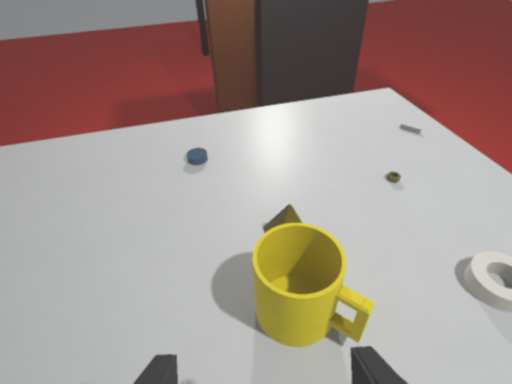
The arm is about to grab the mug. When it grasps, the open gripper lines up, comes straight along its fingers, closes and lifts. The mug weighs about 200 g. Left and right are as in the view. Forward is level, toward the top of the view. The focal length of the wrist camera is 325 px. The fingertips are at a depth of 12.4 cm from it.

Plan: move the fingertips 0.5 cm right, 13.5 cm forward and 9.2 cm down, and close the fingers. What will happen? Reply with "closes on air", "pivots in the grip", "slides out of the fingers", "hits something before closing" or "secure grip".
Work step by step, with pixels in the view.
Open fingertips: [231, 250] and [306, 247]
Their height above the table: 7.6 cm
Way in: clear.
The fingers overlap it by 2.0 cm from their tips.
Width at the pads: 0.8 cm
Once gripped, the pads press on it about 15° from head-on.
Weight: about 200 g
Center of mass: [301, 291]
The pads can hold that.
Answer: secure grip
